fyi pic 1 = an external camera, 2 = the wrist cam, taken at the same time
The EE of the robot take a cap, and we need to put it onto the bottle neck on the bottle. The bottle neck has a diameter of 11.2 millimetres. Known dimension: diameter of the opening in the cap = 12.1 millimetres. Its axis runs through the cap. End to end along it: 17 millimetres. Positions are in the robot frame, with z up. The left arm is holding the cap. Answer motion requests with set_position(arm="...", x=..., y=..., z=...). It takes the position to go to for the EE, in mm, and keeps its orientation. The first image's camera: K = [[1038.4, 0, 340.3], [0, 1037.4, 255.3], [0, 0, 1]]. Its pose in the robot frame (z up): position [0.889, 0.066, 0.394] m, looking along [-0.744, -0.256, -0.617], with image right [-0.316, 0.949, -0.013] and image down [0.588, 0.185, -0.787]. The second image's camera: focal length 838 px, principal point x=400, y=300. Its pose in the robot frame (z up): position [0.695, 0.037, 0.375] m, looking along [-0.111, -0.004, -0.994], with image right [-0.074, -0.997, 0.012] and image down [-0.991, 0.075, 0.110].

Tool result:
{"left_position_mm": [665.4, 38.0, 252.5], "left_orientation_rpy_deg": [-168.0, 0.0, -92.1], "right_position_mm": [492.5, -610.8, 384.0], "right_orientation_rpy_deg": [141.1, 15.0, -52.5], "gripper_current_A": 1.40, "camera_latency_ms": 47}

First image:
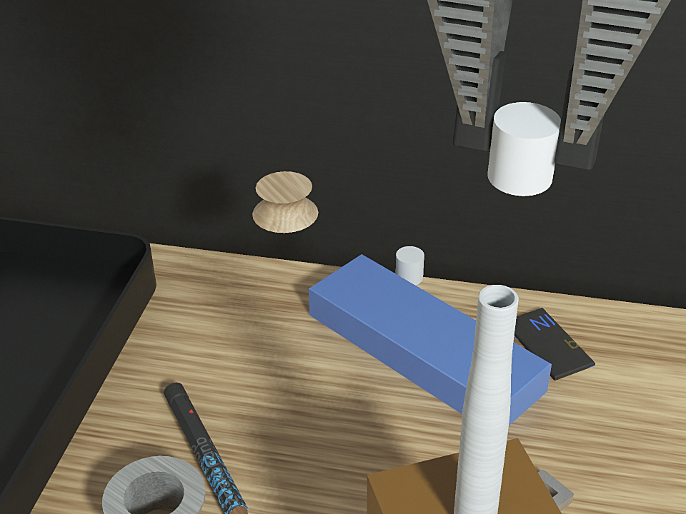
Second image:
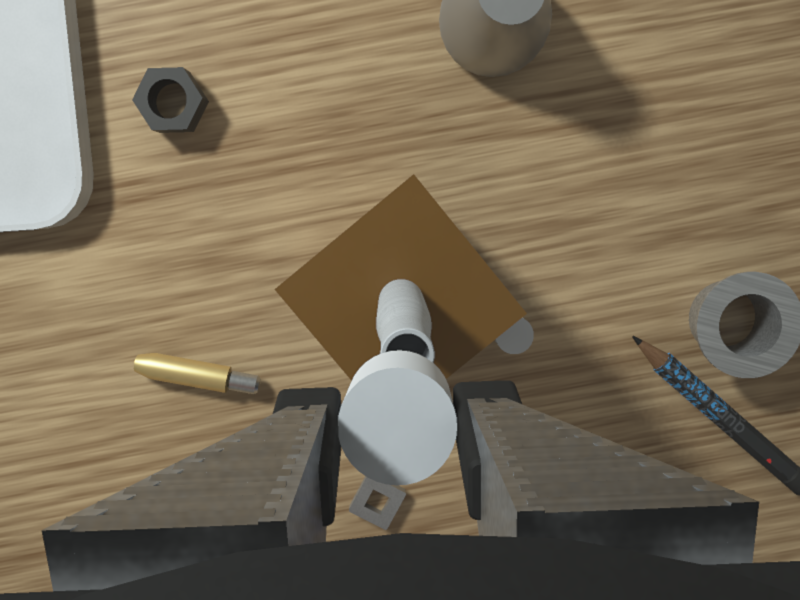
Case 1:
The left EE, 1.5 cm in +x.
set_position(arm="left", x=680.4, y=38.0, z=252.5)

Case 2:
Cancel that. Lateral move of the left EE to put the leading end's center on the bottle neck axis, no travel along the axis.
set_position(arm="left", x=665.5, y=35.8, z=252.5)
